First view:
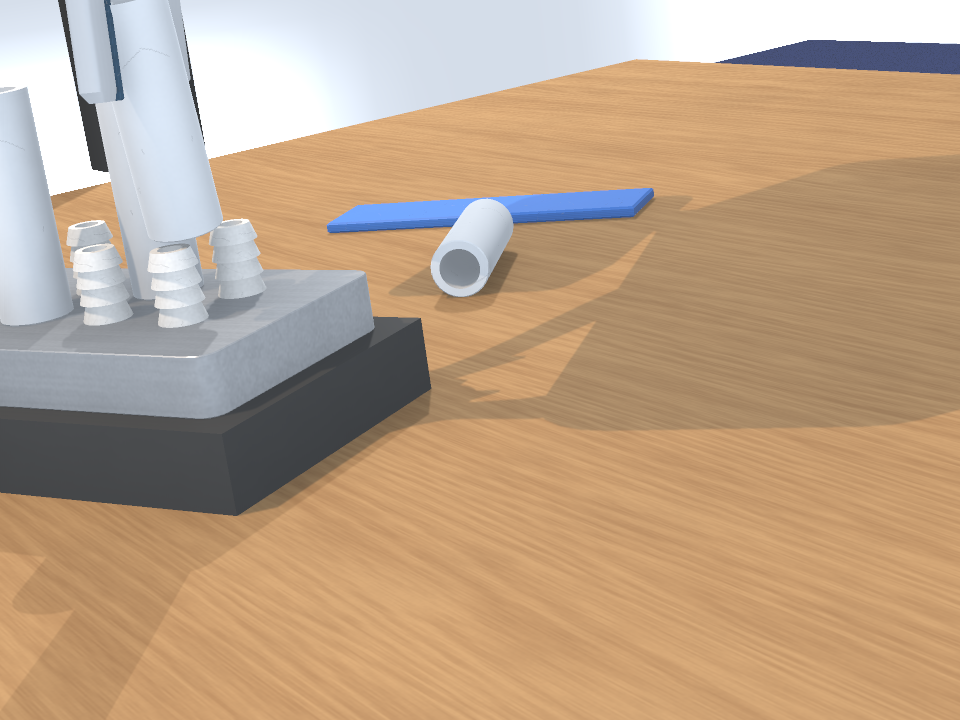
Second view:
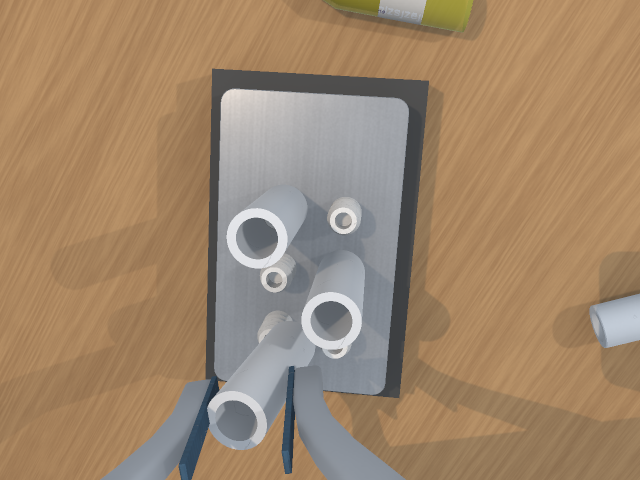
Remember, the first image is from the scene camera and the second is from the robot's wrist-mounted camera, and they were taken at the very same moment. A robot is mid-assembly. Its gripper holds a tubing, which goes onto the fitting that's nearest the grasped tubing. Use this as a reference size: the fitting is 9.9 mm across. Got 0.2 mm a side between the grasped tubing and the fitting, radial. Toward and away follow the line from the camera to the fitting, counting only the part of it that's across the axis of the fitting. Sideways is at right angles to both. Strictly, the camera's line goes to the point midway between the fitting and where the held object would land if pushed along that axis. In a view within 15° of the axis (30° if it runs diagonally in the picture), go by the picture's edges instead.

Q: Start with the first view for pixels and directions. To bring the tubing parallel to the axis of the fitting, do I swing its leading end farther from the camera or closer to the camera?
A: closer
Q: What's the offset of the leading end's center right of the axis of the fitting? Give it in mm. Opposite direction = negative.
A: 4
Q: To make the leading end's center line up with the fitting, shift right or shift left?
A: left
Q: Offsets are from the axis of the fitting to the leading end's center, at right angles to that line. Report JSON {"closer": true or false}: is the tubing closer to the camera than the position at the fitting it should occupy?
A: {"closer": false}
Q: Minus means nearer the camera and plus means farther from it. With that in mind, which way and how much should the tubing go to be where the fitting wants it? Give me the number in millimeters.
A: -5 mm
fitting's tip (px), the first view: (169, 248)
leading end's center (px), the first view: (186, 227)
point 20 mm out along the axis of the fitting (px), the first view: (150, 146)
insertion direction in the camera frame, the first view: [0.13, 0.95, 0.29]
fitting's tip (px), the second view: (271, 340)
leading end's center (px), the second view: (291, 344)
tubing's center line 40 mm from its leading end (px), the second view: (245, 407)
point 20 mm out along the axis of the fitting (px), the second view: (259, 367)
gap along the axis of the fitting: 2 mm
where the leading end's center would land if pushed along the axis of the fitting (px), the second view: (292, 341)
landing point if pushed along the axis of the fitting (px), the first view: (188, 240)
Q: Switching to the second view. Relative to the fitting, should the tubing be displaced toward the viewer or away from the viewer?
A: Away from the viewer
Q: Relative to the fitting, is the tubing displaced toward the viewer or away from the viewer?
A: Toward the viewer
